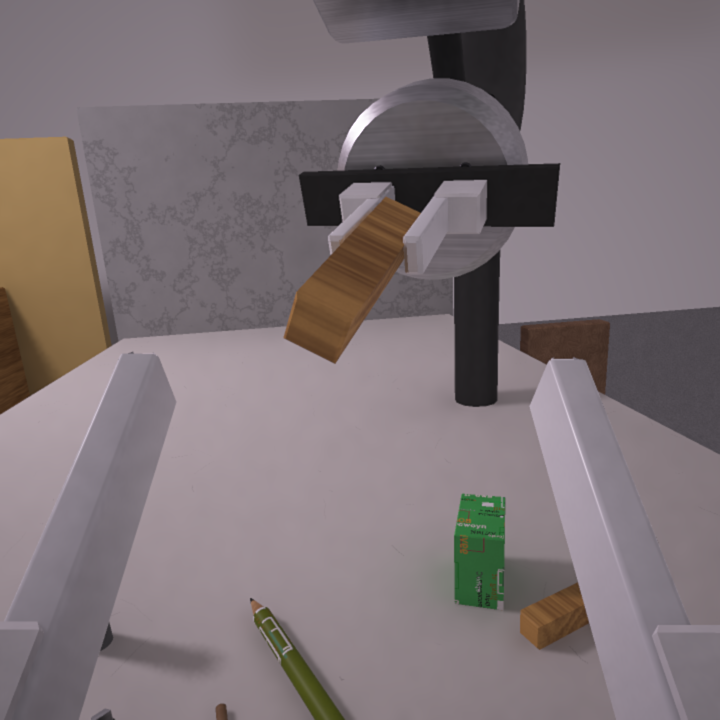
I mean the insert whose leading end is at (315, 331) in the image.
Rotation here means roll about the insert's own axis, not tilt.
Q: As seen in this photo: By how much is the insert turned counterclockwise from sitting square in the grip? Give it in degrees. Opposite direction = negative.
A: -26.0

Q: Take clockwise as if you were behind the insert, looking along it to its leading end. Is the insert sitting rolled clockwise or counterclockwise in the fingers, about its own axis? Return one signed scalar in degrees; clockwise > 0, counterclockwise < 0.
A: -26.0

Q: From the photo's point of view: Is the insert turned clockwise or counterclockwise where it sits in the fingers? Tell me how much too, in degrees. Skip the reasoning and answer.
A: 26.0 degrees clockwise

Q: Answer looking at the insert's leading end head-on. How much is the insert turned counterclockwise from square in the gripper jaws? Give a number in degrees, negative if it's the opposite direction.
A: -26.0
